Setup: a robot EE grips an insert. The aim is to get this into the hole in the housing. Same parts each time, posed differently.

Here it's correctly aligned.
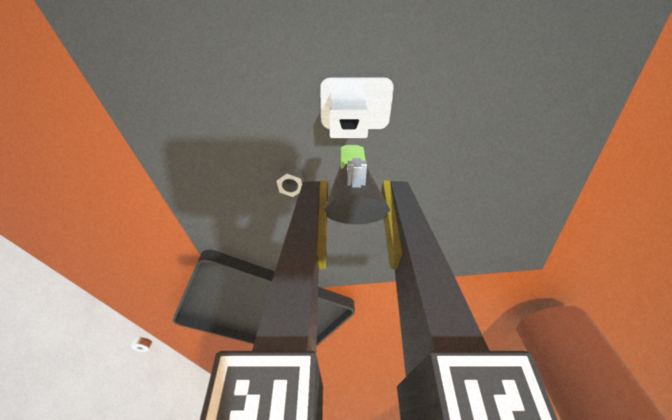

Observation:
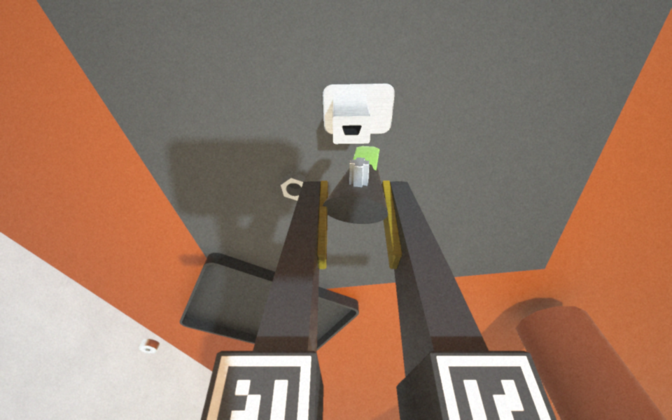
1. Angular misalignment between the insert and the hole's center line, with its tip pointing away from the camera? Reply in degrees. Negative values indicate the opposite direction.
3
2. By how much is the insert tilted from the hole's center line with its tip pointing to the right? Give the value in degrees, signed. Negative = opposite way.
11
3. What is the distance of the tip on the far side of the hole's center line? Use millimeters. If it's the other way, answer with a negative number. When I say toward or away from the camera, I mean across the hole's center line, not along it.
-2
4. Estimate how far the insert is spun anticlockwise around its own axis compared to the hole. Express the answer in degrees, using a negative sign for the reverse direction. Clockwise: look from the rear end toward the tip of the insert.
0
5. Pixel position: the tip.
(368, 149)
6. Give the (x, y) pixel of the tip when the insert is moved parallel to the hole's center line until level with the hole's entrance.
(363, 123)

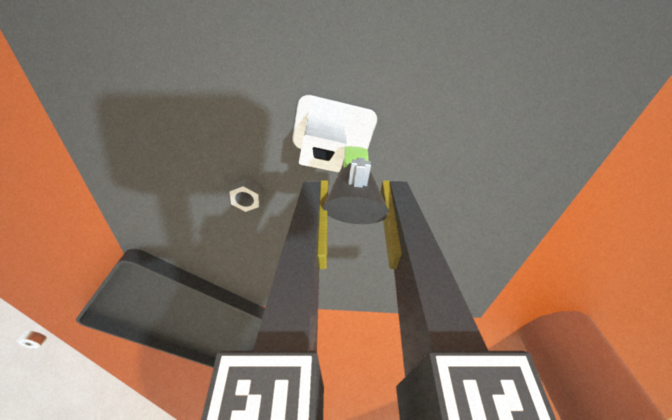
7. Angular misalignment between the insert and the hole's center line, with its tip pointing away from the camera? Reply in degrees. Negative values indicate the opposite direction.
1
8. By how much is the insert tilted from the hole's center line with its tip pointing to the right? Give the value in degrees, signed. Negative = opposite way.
3
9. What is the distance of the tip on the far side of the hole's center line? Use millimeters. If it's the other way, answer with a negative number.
-3
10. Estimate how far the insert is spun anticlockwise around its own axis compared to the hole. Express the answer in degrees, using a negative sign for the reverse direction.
8
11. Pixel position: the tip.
(355, 149)
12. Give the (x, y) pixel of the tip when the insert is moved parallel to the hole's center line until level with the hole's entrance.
(355, 147)

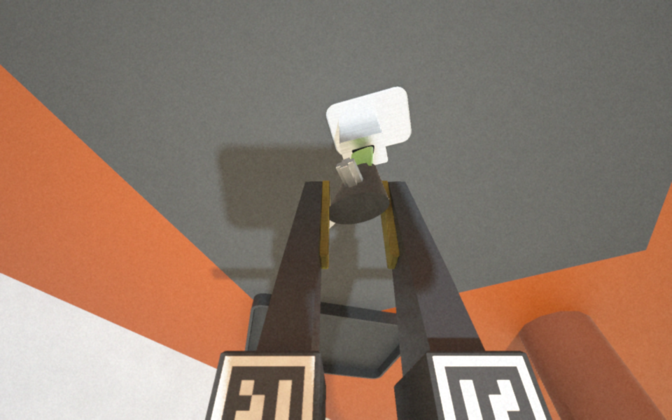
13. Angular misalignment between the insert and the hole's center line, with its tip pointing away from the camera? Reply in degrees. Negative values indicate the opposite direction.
5
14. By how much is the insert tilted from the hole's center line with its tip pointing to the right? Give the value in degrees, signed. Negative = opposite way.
7
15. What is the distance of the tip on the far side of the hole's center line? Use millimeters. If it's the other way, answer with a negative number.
-2
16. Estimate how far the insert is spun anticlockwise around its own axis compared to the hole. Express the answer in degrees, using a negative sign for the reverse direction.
9
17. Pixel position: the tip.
(364, 151)
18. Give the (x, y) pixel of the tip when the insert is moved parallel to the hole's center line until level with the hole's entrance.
(363, 149)

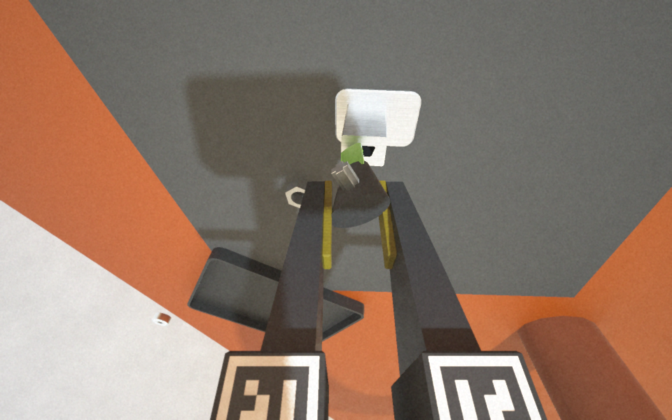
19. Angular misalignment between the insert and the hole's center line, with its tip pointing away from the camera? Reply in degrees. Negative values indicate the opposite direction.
6
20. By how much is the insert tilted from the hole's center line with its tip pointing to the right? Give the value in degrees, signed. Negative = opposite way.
-6
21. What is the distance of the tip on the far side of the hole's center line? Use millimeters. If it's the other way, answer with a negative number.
-1
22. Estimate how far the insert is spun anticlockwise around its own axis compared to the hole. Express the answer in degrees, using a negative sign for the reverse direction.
31
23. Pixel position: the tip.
(352, 148)
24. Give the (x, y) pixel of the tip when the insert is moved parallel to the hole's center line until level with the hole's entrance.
(352, 147)
